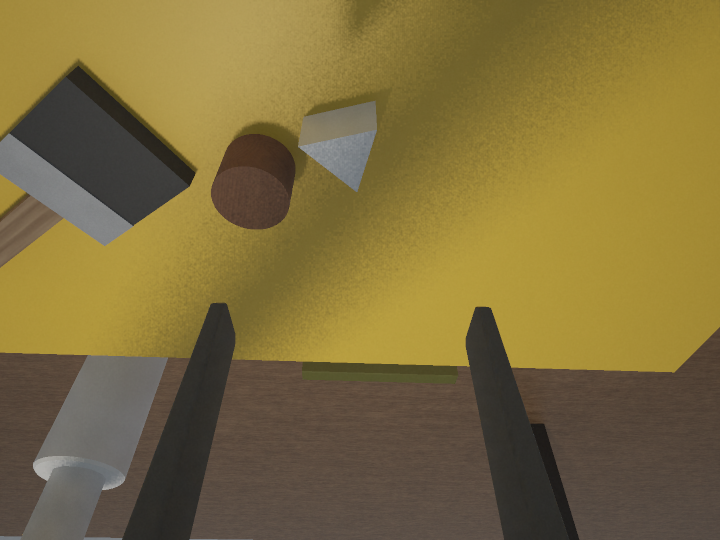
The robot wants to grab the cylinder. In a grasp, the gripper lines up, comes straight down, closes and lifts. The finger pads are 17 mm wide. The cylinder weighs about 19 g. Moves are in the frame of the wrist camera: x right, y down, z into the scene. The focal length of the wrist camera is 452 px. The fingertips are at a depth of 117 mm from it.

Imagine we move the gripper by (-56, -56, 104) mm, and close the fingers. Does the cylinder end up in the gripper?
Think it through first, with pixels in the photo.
Open fingertips: (178, 181) and (305, 183)
Their height above the table: 17 mm
Way in: clear.
The fingers overlap it by 12 mm from their tips.
Width at the pads: 36 mm
Once gripped, the pads press on it head-on.
Weight: about 19 g
Center of mass: (255, 182), 2 mm horizontally from the middle of where it's gripped
The pads can hold that.
Answer: Yes

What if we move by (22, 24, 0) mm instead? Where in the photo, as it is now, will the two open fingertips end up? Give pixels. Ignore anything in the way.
(317, 411) and (555, 413)

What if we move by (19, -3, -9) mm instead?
(299, 311) and (555, 314)

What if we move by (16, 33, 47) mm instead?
(312, 397) and (482, 399)

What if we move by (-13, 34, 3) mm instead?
(187, 447) and (419, 449)

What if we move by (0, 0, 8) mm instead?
(240, 316) and (462, 319)

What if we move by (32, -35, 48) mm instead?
(357, 210) and (526, 213)

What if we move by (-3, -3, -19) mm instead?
(193, 316) and (476, 320)
